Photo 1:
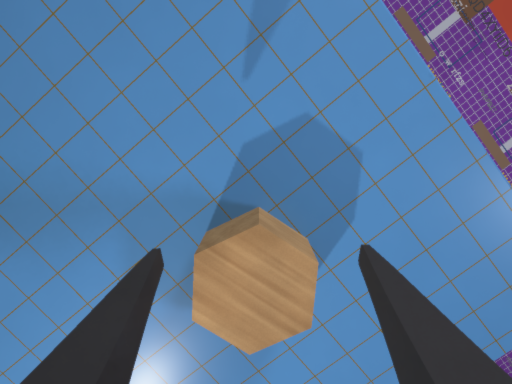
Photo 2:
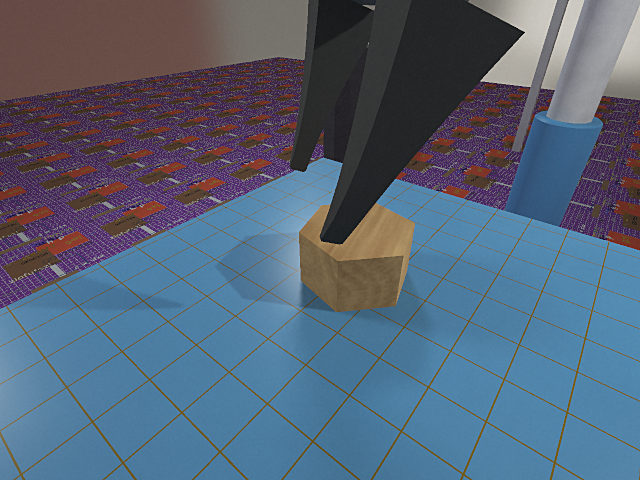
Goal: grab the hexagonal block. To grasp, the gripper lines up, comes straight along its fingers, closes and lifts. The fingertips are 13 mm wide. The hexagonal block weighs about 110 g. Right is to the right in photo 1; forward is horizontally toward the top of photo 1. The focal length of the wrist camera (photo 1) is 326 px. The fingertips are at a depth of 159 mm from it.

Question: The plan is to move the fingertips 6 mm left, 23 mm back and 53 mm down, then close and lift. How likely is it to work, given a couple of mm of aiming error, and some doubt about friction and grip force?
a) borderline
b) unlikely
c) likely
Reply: c
